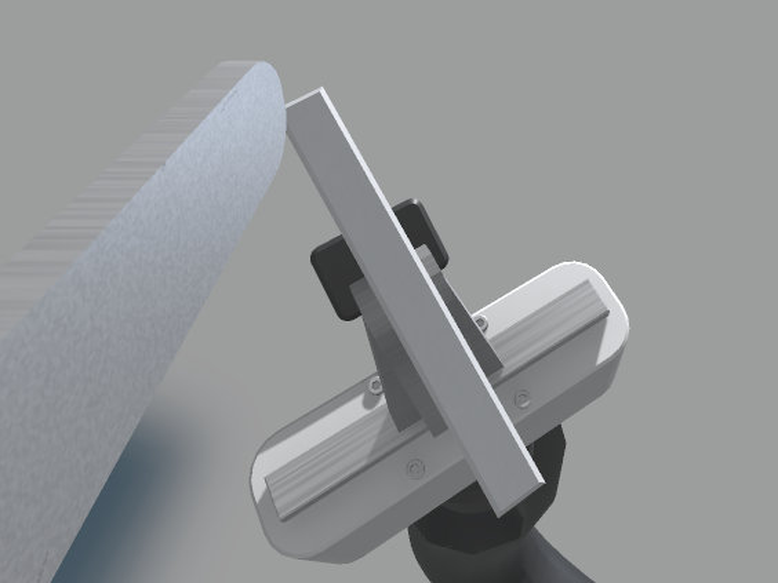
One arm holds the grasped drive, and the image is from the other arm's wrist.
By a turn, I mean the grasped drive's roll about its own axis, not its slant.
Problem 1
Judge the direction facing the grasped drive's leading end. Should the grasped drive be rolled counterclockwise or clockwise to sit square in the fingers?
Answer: Clockwise
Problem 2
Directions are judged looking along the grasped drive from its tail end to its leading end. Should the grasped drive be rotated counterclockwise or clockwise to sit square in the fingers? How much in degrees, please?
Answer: Counterclockwise, 2°
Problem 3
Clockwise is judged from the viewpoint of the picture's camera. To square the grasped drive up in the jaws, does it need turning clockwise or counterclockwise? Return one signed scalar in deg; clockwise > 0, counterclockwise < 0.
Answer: 2
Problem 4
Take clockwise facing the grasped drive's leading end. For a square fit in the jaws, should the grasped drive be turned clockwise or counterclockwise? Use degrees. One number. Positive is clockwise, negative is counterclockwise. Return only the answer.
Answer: 2
